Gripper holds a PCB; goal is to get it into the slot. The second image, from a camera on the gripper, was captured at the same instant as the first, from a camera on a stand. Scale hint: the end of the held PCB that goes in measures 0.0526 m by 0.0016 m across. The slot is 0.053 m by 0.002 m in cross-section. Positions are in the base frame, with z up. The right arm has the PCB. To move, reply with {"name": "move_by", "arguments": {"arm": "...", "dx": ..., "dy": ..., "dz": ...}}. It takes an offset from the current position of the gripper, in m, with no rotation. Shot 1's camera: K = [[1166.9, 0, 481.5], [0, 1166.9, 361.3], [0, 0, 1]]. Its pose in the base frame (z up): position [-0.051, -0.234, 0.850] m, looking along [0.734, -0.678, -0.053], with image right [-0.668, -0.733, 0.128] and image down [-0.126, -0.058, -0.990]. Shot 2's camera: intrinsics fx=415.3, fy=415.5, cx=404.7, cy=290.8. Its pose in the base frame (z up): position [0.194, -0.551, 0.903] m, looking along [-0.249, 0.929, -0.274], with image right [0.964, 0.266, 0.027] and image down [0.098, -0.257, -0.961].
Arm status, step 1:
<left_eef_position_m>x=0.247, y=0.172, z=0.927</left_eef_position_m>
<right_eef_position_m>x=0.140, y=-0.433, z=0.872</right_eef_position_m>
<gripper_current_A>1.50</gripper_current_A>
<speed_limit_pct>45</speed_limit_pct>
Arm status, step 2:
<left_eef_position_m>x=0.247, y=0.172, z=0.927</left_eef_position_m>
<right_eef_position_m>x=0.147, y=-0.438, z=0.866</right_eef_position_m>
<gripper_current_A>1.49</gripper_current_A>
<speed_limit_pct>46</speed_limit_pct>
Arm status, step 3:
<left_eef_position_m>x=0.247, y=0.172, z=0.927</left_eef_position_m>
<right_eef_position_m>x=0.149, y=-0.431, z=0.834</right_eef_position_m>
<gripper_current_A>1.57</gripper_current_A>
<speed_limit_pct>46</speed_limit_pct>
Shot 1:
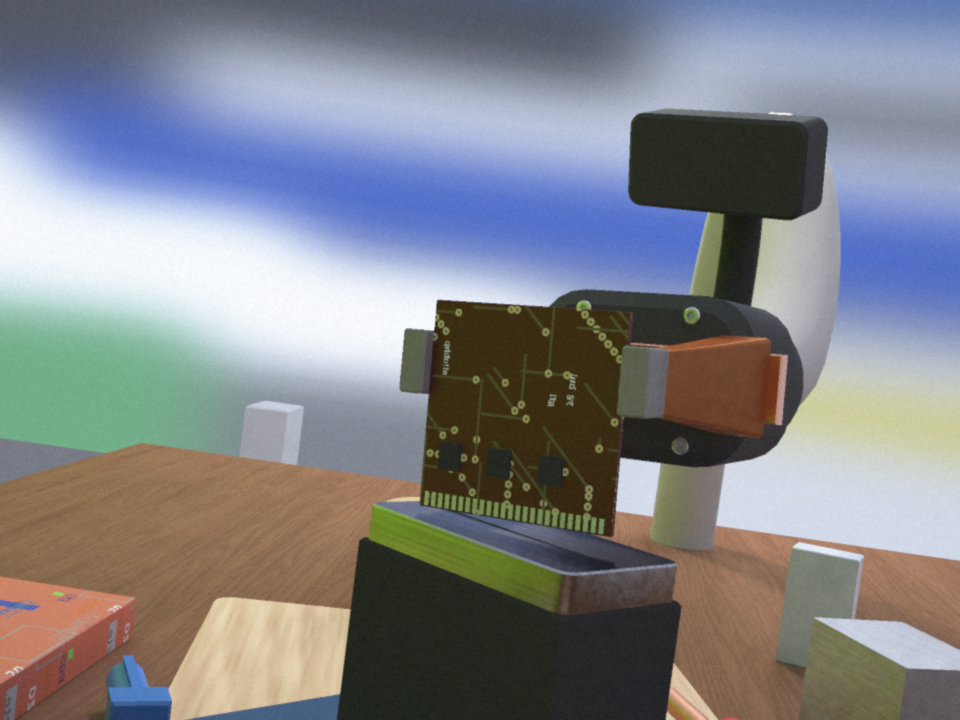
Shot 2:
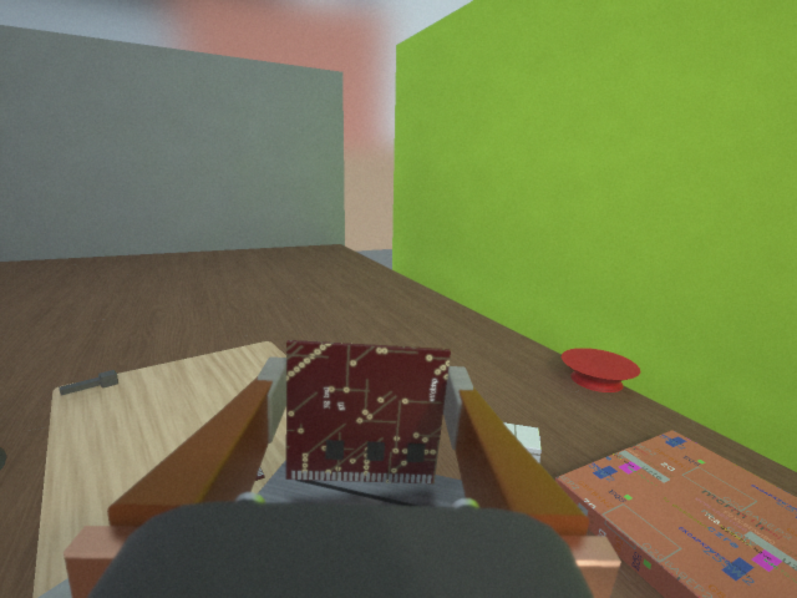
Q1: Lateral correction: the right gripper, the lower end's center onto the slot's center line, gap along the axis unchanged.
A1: {"name": "move_by", "arguments": {"arm": "right", "dx": 0.002, "dy": -0.003, "dz": 0.000}}
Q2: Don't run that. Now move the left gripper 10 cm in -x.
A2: {"name": "move_by", "arguments": {"arm": "left", "dx": -0.100, "dy": 0.000, "dz": 0.000}}
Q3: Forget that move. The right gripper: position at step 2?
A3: x=0.147, y=-0.438, z=0.866
